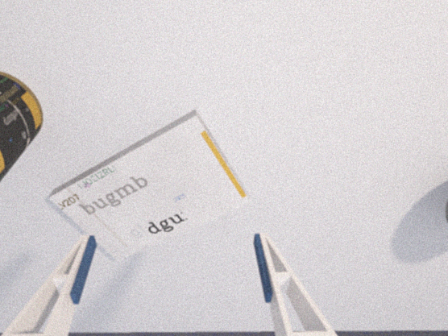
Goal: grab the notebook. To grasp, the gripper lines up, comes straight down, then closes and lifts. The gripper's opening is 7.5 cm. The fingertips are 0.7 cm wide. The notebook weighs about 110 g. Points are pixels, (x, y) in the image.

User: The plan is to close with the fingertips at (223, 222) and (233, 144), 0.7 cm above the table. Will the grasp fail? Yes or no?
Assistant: Yes
